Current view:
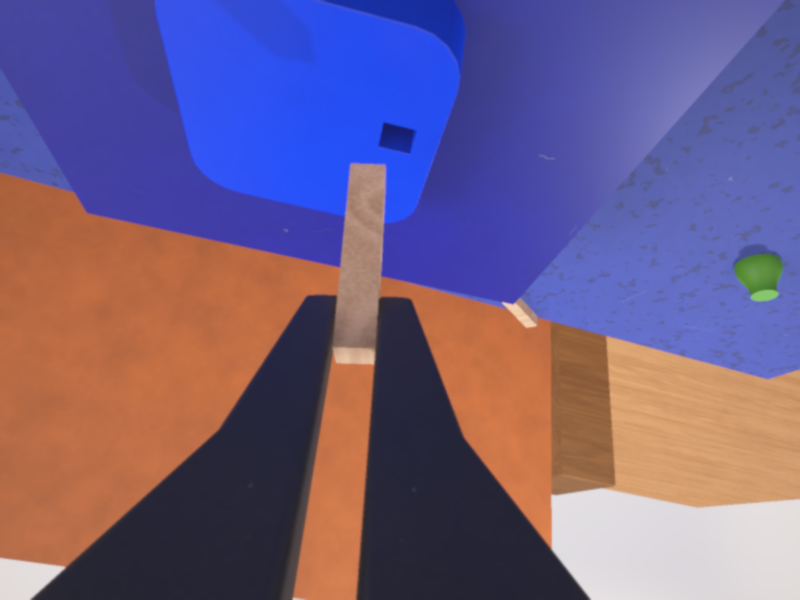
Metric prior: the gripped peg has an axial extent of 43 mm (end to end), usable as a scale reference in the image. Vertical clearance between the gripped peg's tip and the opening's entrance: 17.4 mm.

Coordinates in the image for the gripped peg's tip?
(368, 176)
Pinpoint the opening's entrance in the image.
(397, 139)
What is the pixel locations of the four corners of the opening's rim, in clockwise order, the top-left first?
(383, 122), (417, 130), (410, 154), (378, 146)
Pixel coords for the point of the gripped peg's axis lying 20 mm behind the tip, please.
(363, 250)
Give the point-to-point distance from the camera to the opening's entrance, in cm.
13.3 cm
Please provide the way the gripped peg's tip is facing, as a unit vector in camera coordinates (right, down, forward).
[0.03, -0.88, 0.48]
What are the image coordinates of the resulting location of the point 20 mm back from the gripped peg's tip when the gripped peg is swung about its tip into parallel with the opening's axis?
(352, 249)
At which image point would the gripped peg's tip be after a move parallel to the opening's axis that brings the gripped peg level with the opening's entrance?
(380, 120)
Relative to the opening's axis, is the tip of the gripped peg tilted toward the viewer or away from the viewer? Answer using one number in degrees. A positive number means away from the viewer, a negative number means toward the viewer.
1.4
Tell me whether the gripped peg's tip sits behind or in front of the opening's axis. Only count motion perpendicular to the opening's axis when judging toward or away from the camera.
In front
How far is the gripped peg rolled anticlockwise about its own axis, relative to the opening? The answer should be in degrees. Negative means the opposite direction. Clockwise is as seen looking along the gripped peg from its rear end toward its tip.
9.9
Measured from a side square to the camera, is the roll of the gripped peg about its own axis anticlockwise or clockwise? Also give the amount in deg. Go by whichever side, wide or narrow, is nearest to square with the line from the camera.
4.9° anticlockwise
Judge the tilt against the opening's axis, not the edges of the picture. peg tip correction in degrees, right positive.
6.0
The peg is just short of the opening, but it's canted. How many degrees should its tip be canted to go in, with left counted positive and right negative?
-6.0°
